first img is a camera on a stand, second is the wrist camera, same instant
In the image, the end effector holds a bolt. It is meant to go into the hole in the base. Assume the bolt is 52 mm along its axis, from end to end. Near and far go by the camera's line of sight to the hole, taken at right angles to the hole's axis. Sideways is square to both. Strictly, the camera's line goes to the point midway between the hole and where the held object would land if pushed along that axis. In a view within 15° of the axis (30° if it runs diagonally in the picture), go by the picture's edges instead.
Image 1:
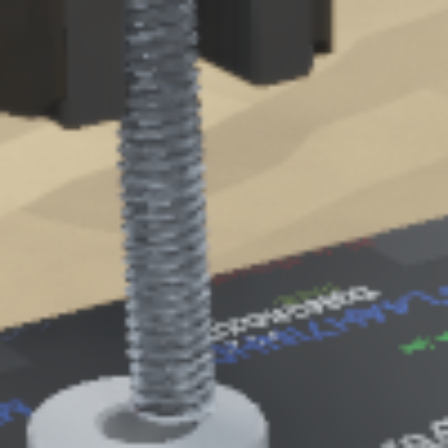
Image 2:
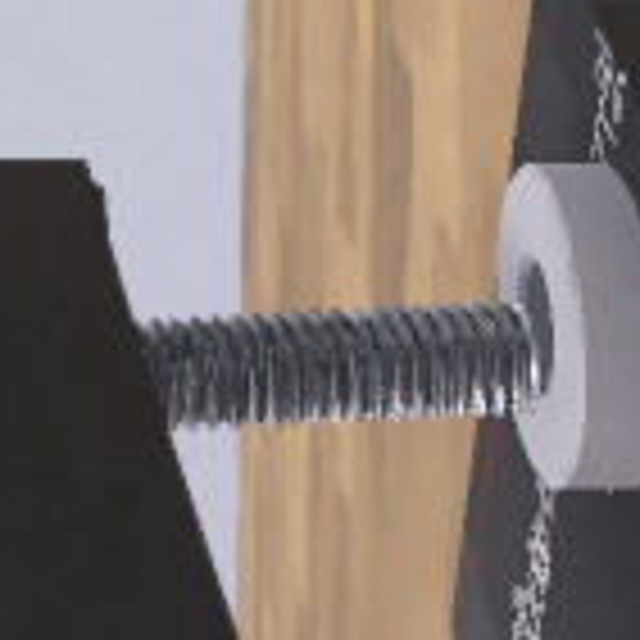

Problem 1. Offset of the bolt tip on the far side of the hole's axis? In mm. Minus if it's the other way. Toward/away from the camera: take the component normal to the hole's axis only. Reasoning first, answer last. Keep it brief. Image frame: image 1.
Image 1: tip at (173, 409), hole at (146, 421)
Image 2: tip at (525, 355), hole at (534, 322)
Let g be the gap along the axis, d the offset away from image 1's camera, and s the offset to the right in image 1
s ≈ 2.5 mm
In image 1 it looks 1.1 mm out along the axis: 0.91 g + 0.42 d = 1.1
In image 2 it looks 2.3 mm across the axis (down is positive): 0.96 d + 0.26 s = 2.3
Solving: g = 0.4 mm, d = 1.7 mm
Final answer: 1.7
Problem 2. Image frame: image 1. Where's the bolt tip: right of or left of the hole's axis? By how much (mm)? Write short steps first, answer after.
Tip at (173, 409), hole at (146, 421)
Gap along the axis ≈ 0.4 mm
Pushed straight in, it lands at (173, 413)
Its miss has a component of 27.7 px right
Scale that way ≈ 10.94 px/mm
Offset = 27.7 / 10.94 = 2.5 mm
Final answer: right, 2.5 mm
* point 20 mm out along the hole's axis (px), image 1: (142, 216)
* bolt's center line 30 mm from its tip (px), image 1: (157, 92)
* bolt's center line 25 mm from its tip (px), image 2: (181, 373)
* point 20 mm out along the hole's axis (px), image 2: (255, 321)
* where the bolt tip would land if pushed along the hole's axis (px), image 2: (530, 355)
